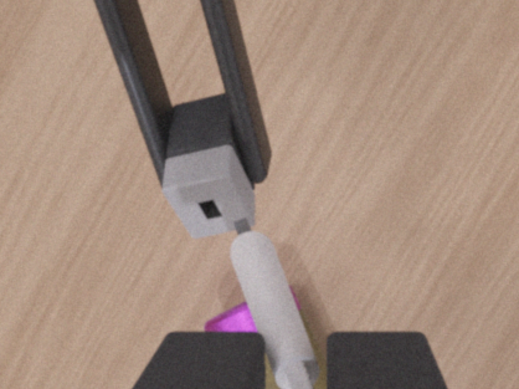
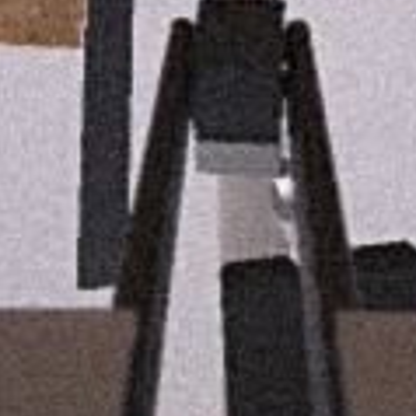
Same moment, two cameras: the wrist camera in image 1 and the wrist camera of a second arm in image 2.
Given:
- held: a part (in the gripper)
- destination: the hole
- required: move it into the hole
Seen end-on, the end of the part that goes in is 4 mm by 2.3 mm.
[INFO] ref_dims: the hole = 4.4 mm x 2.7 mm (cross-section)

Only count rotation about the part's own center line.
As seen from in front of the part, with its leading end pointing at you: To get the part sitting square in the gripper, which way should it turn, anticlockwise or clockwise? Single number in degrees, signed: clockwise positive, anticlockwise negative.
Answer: -11

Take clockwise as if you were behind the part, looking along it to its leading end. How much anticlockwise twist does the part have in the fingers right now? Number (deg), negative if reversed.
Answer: 11
